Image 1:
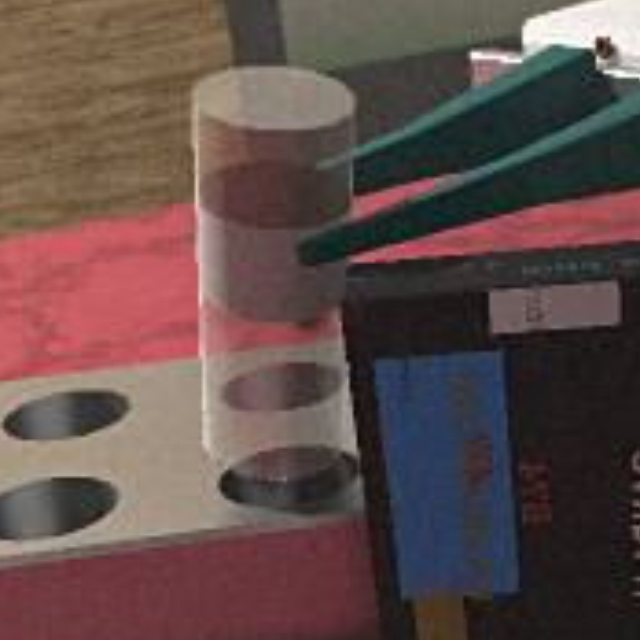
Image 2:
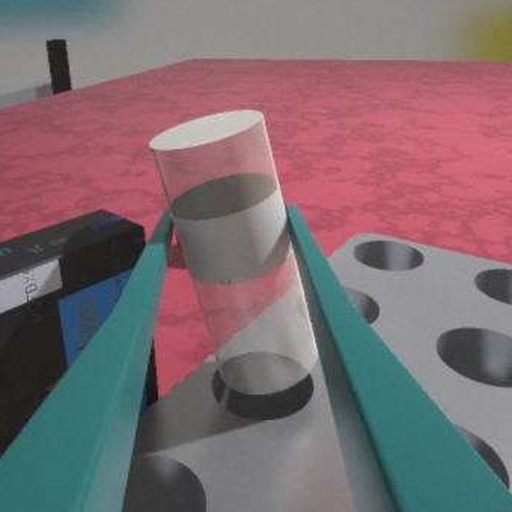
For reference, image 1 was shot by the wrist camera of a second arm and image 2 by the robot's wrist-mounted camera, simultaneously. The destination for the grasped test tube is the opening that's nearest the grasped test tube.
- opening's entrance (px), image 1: (289, 475)
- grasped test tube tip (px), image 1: (274, 445)
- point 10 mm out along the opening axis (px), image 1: (282, 430)
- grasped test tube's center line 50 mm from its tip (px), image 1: (274, 208)
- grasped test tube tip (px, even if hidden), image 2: (268, 361)
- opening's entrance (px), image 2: (262, 383)
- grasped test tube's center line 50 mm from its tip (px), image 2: (226, 204)
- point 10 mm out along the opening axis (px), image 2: (262, 354)
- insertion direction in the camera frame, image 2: [0.03, 0.94, 0.34]
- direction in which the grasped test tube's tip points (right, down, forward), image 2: [0.24, 0.91, 0.34]
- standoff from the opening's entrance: 7 mm
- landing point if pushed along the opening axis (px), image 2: (268, 380)
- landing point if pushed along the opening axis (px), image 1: (279, 475)

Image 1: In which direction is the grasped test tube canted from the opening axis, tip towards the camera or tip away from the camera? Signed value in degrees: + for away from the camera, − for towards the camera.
+10

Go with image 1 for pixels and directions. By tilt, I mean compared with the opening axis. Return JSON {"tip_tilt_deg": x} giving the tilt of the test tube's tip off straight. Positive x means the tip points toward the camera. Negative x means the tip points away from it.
{"tip_tilt_deg": -10}

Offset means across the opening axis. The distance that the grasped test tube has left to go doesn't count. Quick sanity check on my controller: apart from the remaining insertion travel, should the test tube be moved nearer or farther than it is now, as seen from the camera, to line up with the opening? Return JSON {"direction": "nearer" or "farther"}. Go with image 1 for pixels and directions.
{"direction": "nearer"}

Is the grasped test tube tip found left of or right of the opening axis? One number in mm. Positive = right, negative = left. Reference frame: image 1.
-2

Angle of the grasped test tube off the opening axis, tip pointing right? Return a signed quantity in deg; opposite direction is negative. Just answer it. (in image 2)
+13

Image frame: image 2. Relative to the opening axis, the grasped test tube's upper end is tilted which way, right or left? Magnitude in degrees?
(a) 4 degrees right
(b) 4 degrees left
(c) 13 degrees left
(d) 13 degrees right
c

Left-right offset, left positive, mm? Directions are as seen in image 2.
-2 mm

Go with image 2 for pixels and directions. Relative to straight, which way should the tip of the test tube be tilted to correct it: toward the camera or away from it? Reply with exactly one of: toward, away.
toward

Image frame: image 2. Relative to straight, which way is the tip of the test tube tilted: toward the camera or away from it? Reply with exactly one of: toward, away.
away
